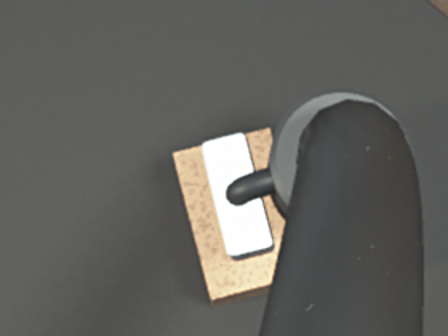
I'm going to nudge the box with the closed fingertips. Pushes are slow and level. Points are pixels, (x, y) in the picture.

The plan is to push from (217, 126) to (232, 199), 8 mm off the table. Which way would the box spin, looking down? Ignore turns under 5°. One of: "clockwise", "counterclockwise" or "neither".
neither
